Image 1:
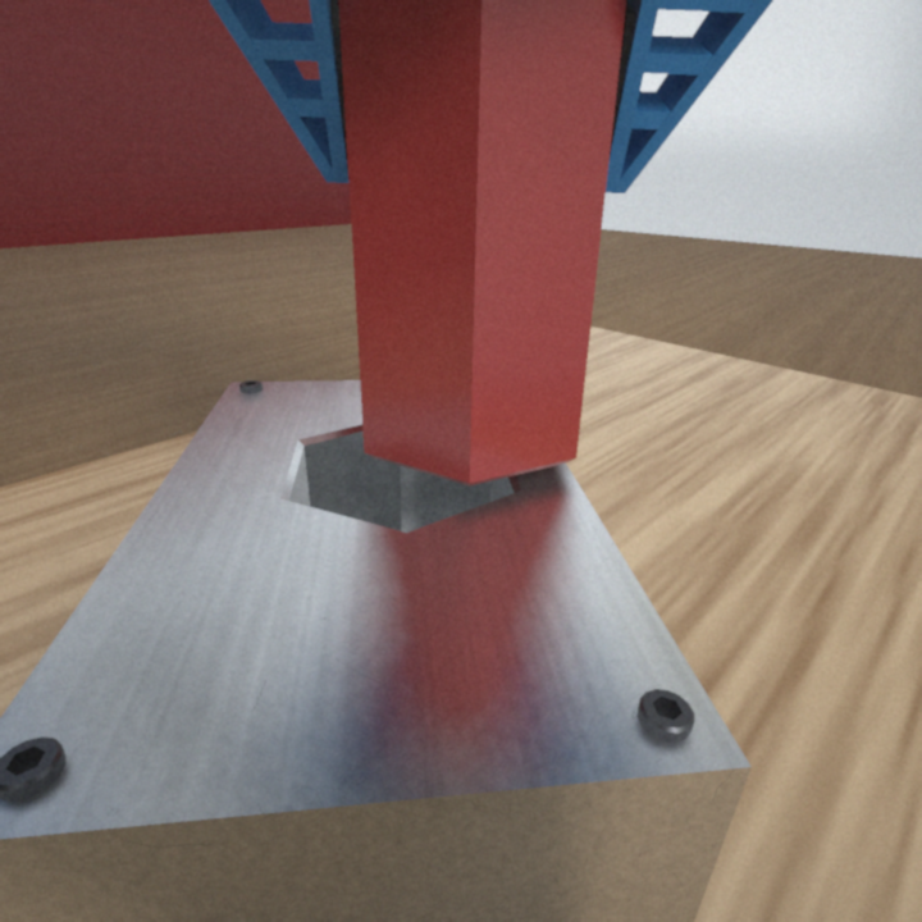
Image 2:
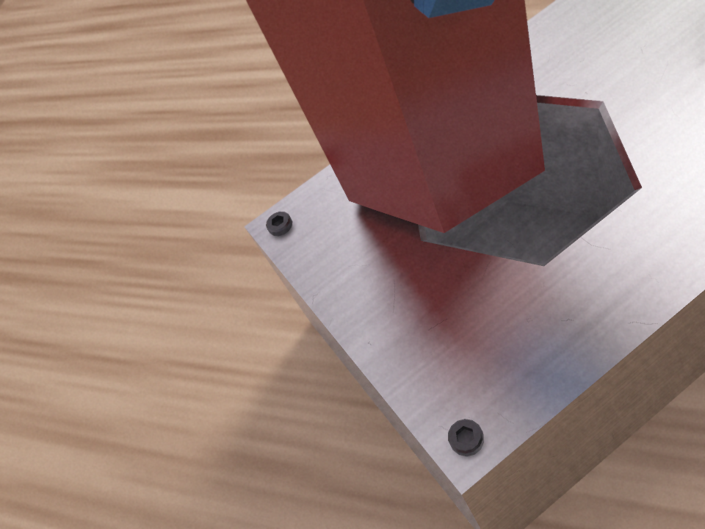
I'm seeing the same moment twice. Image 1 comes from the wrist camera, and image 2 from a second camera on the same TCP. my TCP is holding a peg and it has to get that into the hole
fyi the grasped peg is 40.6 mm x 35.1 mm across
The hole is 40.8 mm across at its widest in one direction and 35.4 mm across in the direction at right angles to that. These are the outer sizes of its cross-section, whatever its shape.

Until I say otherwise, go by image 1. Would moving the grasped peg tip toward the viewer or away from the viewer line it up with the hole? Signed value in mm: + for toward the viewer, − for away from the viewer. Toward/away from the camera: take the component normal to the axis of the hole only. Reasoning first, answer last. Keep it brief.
Image 1: tip at [470, 438], hole at [401, 463]
Image 2: tip at [443, 148], hole at [514, 169]
Let g be the gap along the axis, d the offset away from image 1's camera, and s the offset to the right in image 1
s ≈ 12.0 mm
In image 1 it looks 4.2 mm out along the axis: 0.89 g + 0.45 d - 0.03 s = 4.2
In image 2 it looks -12.3 mm across the axis (right is positive): -0.85 d - 0.52 s = -12.3
Solving: g = 1.5 mm, d = 7.1 mm
So: 7.1

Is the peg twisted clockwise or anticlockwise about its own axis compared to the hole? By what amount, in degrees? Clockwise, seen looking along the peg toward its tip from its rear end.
8° clockwise

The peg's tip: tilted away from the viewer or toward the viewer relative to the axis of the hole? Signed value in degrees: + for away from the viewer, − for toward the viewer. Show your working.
Tip at [470, 438]
50 mm back along its center line: [478, 122]
If it were straight, that would be at [482, 122]
The difference has a component of 0.9 px away from the viewer
At about 0.6 px/mm, that's 0.9 / 0.6 = 1.5 mm
Its rear end leans asin(1.5 / 50) = 2° that way, so its tip points toward the viewer
So: -2
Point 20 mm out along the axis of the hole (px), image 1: [399, 349]
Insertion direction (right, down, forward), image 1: [-0.03, 0.89, 0.45]
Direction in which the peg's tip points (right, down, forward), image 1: [-0.02, 0.91, 0.42]
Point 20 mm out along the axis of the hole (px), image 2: [502, 83]
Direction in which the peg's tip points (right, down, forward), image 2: [0.30, 0.53, 0.79]
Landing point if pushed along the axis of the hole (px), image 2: [444, 154]
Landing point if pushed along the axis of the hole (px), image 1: [470, 446]
